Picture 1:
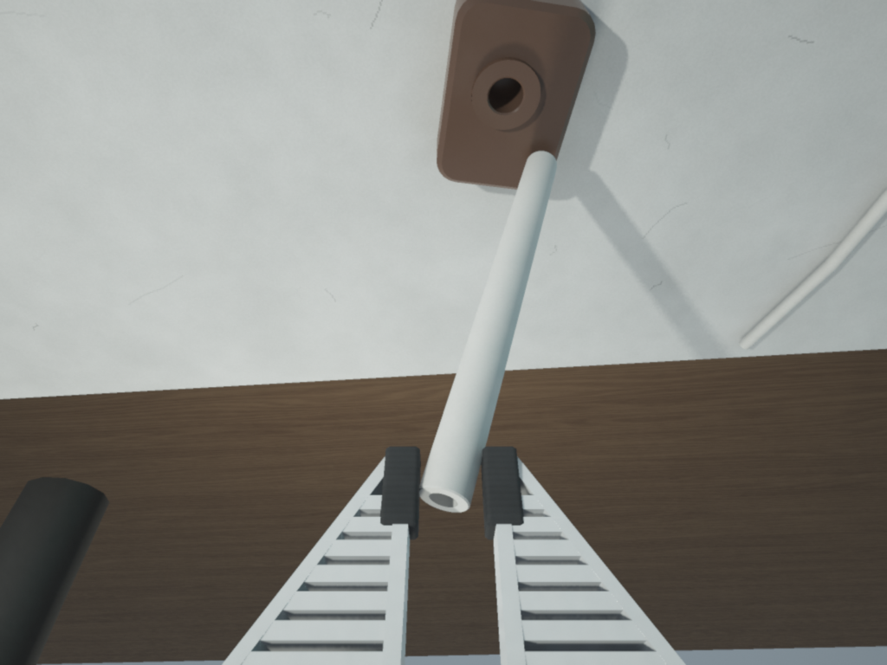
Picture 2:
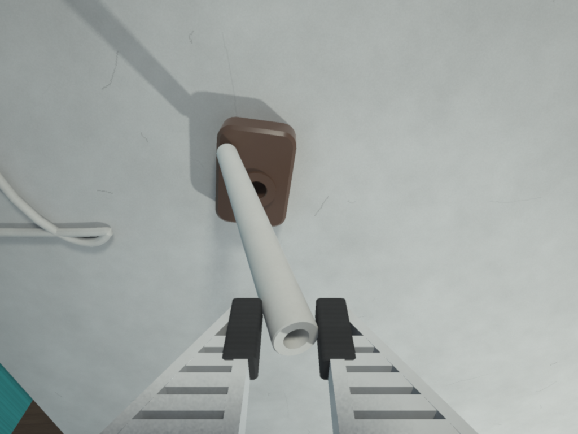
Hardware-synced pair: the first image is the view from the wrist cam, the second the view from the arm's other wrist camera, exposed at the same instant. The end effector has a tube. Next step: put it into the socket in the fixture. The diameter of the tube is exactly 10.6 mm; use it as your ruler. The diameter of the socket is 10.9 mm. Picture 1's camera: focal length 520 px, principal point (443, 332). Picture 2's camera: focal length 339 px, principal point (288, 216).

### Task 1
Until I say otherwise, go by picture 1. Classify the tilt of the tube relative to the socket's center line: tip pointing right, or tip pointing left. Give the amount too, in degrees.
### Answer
right, 16°

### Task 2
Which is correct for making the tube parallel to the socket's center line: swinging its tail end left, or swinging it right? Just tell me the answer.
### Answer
right

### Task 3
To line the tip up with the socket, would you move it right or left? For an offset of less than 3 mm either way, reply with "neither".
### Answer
left

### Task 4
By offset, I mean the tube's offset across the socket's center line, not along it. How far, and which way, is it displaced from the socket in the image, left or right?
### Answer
6 mm right

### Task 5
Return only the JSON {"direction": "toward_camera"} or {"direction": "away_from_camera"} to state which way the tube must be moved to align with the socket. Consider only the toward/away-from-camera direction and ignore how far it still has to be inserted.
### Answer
{"direction": "toward_camera"}
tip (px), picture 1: (541, 165)
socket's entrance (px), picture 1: (506, 96)
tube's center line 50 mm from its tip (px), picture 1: (514, 258)
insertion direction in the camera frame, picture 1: [0.00, -0.73, 0.69]
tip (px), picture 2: (226, 153)
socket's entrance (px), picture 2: (256, 190)
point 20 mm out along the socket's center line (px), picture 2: (253, 209)
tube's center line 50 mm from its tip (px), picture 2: (242, 194)
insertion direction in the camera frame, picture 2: [0.00, -0.54, 0.84]
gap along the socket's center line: 2 mm
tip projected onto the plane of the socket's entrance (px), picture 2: (227, 152)
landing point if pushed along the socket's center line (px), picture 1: (540, 162)

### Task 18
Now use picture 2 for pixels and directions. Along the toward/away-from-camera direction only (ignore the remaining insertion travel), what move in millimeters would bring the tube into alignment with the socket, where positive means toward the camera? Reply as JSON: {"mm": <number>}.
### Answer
{"mm": -17}

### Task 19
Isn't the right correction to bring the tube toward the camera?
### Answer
No

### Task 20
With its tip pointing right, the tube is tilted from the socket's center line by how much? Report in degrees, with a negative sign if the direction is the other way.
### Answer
-14

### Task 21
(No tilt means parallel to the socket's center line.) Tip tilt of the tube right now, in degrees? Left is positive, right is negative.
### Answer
+14°
